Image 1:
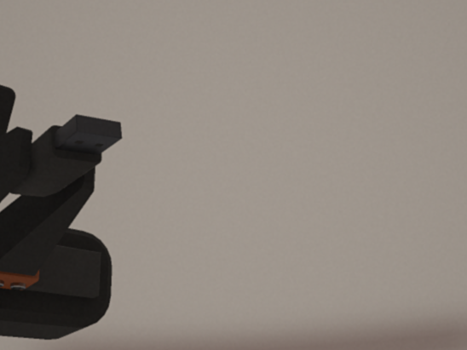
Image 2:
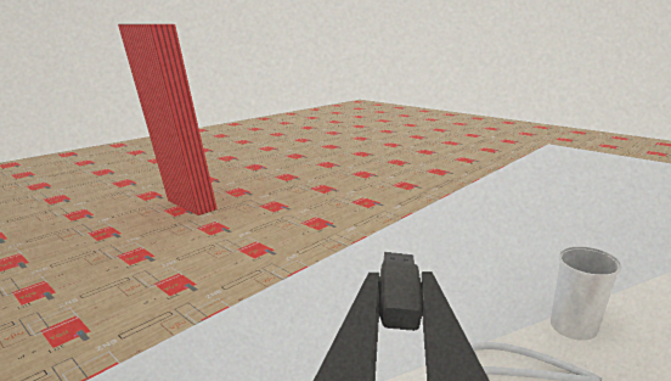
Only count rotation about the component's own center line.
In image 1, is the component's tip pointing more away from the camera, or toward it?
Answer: toward
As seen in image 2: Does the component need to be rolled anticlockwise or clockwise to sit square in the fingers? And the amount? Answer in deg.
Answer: anticlockwise, 8°
